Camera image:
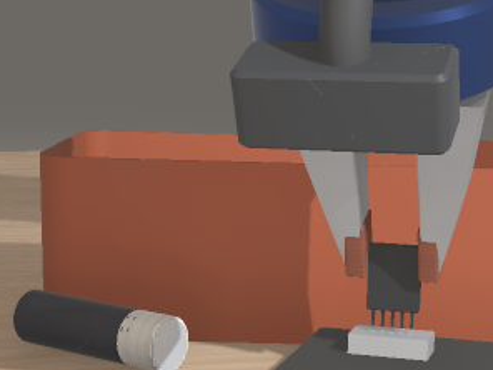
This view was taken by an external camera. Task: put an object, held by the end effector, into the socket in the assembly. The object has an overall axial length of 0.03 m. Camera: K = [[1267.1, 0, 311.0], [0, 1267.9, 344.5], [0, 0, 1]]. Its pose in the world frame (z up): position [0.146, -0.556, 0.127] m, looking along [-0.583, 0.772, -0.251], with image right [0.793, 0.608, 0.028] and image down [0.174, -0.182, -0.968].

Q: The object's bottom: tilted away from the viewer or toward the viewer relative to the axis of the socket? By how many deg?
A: 0°
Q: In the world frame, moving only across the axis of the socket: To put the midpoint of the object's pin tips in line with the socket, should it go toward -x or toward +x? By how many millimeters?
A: 0.0 mm
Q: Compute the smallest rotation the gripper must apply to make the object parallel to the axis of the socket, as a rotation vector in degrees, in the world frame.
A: [0, 0, 0]
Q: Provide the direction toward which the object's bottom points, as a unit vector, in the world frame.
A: [0.00, 0.00, -1.00]
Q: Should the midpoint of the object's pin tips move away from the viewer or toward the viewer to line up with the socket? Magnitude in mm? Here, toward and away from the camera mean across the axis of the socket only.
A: Hard to tell from this view: probably between 7.0 mm toward and 3.0 mm away. I'd look again from closer, or from another side.
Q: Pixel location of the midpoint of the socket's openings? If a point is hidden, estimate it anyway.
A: (391, 332)
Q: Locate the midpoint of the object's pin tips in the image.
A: (392, 327)
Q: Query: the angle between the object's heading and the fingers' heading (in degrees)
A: 22°
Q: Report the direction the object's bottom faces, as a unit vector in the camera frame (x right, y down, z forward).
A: [-0.03, 0.97, 0.25]
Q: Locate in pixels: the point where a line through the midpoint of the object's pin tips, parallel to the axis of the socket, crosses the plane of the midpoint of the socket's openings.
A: (391, 332)
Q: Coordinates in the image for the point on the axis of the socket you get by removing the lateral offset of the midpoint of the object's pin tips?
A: (392, 327)
